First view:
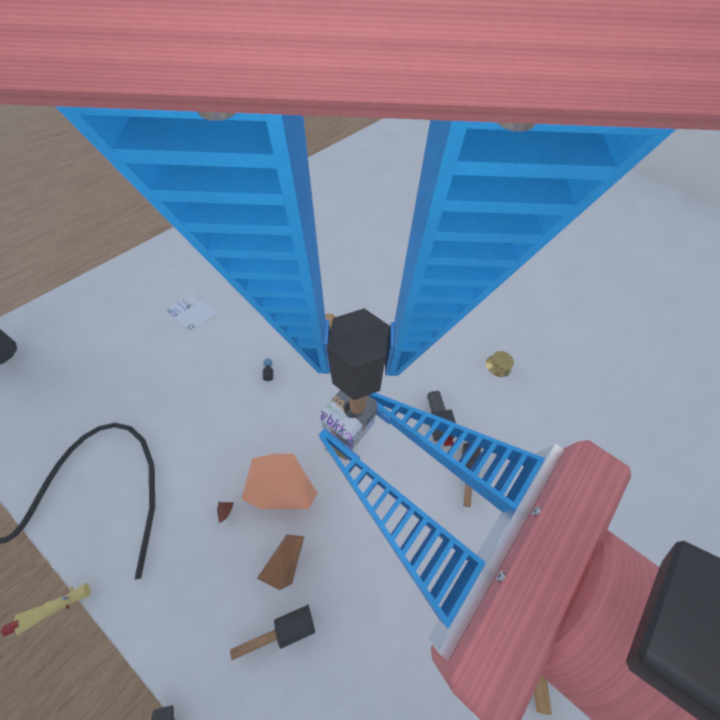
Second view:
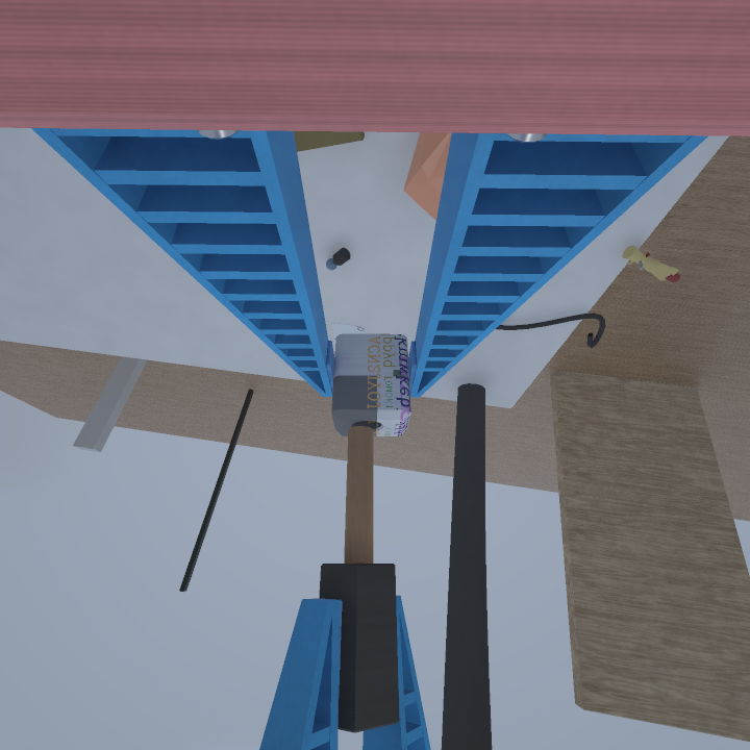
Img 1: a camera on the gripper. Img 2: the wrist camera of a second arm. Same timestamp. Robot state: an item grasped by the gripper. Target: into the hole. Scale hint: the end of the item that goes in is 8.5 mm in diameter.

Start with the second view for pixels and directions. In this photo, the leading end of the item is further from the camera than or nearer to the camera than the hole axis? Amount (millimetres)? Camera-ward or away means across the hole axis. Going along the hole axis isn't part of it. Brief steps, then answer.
The second view: leading end at (360, 430), hole at (367, 426)
The first view: leading end at (357, 406), hole at (353, 408)
Let g be the gap along the axis, d the offset away from the second view's camera, and s the offset to the right in the second view
s ≈ -2.3 mm
In the second view it looks 1.3 mm out along the axis: 0.94 g + 0.35 d = 1.3
In the first view it looks 2.5 mm across the axis (right is positive): -0.76 d - 0.65 s = 2.5
Solving: g = 1.9 mm, d = -1.3 mm
Answer: 1.3 mm nearer
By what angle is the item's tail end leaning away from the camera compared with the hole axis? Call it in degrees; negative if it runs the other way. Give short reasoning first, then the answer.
If it were straight, the item would be seen about 70° from end-on
It's seen about 71° from end-on
Its tail end leans 71 - 70 = 1° further from the camera, so its leading end points nearer to the camera
Answer: +1
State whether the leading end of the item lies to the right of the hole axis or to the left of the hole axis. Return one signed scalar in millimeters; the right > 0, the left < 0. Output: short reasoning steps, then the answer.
Leading end at (360, 430), hole at (367, 426)
Gap along the axis ≈ 1.9 mm
Pushed straight in, it lands at (360, 425)
Its miss has a component of 6.7 px to the left
Scale that way ≈ 2.92 px/mm
Offset = 6.7 / 2.92 = 2.3 mm
Answer: -2.3
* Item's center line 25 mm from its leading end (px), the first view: (358, 388)
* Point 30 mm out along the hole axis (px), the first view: (353, 387)
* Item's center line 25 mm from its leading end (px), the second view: (359, 508)
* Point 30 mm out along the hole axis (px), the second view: (366, 519)
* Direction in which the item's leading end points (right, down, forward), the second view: [0.00, -0.89, 0.47]
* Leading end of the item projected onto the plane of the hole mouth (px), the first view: (357, 407)
